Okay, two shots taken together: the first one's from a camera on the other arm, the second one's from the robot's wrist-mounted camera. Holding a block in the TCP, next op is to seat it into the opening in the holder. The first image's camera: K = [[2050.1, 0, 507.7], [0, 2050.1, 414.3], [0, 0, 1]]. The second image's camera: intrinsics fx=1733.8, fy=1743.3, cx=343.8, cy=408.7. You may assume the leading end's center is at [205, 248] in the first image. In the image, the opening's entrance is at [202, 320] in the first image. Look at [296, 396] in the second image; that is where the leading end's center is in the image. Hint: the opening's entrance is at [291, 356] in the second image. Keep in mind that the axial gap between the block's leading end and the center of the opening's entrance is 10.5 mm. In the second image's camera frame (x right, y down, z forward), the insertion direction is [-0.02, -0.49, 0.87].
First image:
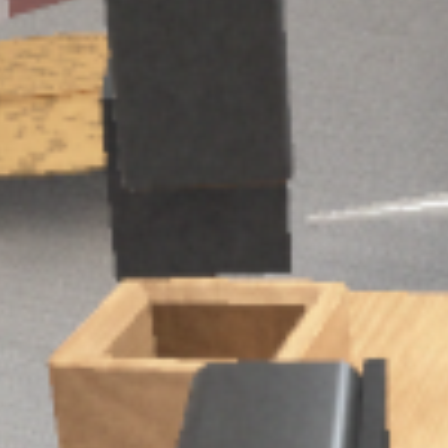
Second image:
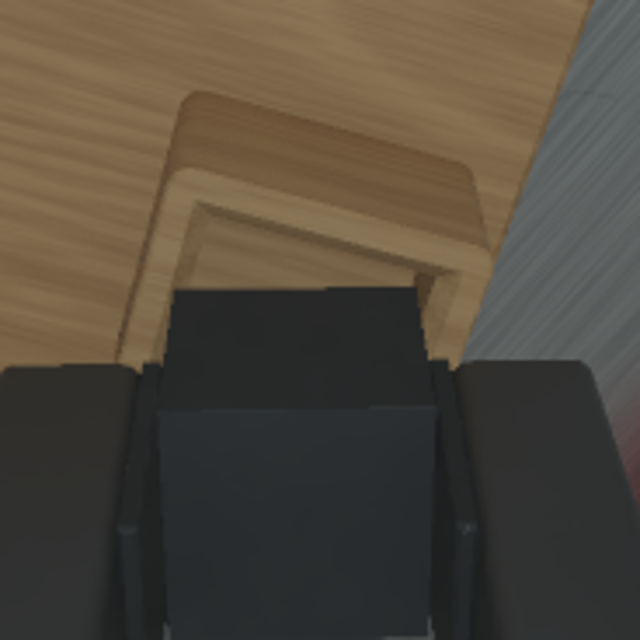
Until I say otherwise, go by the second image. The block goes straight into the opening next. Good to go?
No. Roll the block 16.6° clockwise, as seen from its tail end. Shift the block 1.3 mm away from the camera. Then guide it straight in.
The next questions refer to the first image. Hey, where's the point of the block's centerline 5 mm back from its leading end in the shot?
[202, 212]
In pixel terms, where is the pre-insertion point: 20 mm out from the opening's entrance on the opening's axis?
[188, 179]
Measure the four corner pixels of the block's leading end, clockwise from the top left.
[123, 224], [287, 217], [292, 273], [115, 281]
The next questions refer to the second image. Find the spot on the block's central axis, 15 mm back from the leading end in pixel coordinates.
[297, 474]
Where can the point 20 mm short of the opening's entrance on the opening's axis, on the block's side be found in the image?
[291, 459]
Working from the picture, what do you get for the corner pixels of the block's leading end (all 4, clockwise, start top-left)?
[173, 288], [416, 286], [411, 496], [182, 499]
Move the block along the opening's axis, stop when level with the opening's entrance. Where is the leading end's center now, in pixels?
[296, 345]
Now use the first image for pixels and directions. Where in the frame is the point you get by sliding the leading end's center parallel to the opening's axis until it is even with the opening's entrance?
[212, 321]
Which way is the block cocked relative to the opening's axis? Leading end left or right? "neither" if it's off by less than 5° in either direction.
neither
